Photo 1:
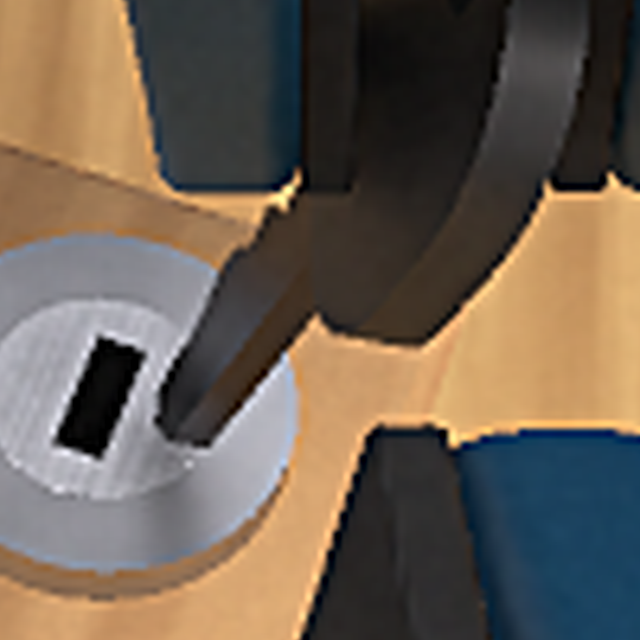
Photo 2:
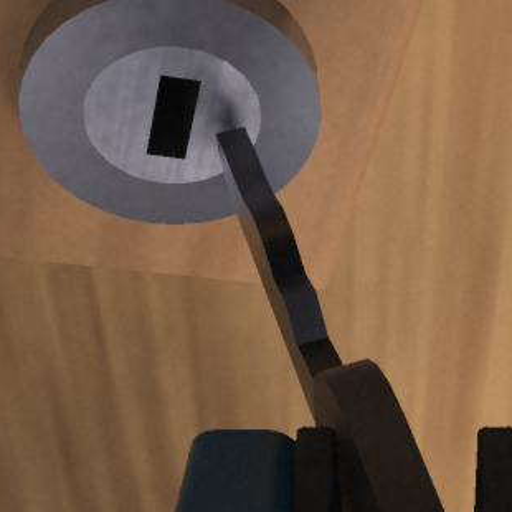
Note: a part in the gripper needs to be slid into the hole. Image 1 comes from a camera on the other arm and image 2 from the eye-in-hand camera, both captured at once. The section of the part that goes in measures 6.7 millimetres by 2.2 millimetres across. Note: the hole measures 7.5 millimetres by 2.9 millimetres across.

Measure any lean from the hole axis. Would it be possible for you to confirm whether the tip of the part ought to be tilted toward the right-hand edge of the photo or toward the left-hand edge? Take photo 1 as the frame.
It ought to be tilted toward the right-hand edge.

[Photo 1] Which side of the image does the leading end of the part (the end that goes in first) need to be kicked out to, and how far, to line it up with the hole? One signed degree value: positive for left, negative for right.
-12°

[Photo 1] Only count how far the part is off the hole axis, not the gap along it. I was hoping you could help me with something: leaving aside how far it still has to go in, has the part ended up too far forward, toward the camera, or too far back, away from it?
forward

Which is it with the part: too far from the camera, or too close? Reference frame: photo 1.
Too close to the camera, 0.9 mm.

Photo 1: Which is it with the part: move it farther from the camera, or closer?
Move it farther from the camera, 0.9 mm.

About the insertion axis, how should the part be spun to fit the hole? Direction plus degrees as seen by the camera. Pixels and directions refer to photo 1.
CW 17°

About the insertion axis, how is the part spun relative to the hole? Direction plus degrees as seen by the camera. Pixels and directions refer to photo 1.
CCW 17°

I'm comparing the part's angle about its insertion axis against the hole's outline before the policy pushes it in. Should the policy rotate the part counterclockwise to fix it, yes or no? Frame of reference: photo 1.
No.

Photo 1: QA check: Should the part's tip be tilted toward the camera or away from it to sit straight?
The tip should be tilted 2° toward the camera.

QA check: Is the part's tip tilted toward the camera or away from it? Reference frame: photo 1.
The tip is tilted 2° away from the camera.

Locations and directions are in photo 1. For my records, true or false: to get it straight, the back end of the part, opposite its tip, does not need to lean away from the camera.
False

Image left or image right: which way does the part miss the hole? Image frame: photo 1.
Image right

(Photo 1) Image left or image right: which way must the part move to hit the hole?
Image left
